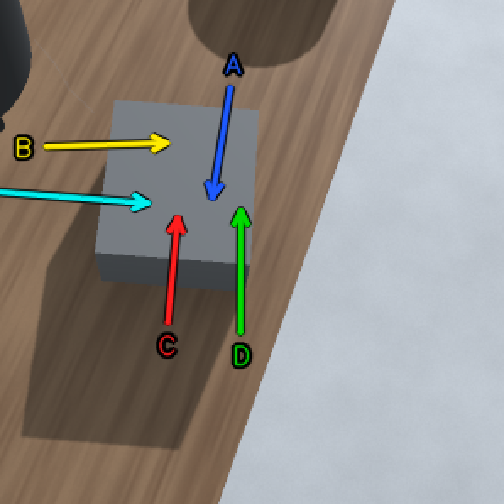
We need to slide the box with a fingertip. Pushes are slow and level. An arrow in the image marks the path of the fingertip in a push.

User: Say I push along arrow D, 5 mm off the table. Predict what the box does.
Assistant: It slides, and turns counterclockwise by about 35° (seen from above).

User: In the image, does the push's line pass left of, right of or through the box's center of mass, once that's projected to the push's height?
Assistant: Right of it

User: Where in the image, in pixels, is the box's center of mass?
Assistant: (179, 196)

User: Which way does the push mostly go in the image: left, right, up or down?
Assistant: up
